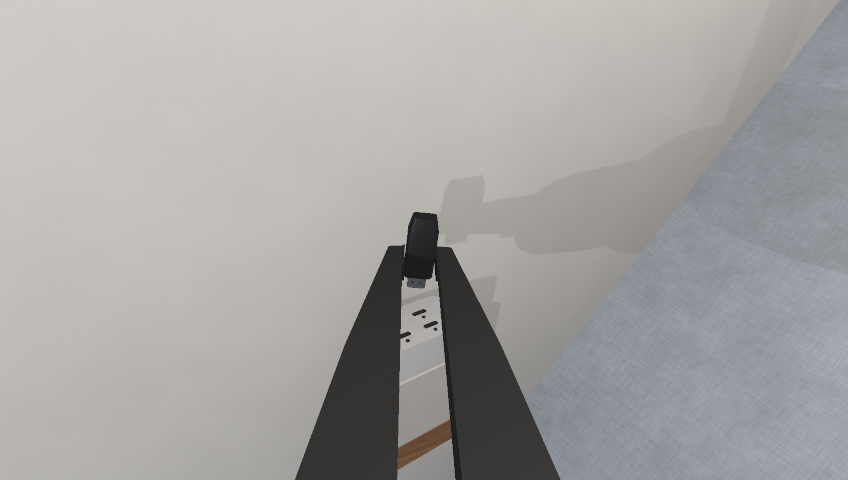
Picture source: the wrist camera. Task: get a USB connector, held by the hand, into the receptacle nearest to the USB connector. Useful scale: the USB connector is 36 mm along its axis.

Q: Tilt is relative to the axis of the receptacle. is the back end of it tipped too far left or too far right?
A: right

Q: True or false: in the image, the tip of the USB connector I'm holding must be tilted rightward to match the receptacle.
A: True

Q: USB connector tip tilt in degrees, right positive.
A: -2

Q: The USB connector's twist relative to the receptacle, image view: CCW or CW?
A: CW

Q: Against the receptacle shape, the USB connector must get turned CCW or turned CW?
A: CCW

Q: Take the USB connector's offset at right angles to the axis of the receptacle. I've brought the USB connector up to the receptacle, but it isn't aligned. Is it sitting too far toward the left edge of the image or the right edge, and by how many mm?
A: The right edge, 4.1 mm
